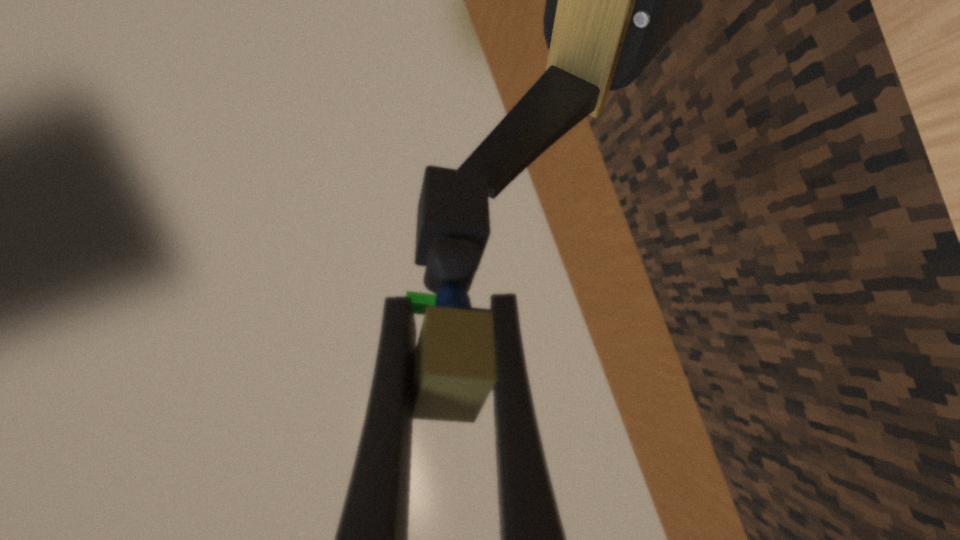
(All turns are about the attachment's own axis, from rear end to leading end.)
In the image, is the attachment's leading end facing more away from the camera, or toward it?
Away

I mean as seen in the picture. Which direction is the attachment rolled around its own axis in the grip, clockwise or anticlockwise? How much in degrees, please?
Clockwise, 13 degrees

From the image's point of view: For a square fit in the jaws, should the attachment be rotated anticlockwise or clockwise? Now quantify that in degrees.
Anticlockwise, 13 degrees

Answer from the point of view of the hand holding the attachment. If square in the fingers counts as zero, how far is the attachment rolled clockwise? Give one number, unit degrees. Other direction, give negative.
+13

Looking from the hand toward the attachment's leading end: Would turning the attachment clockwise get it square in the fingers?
No
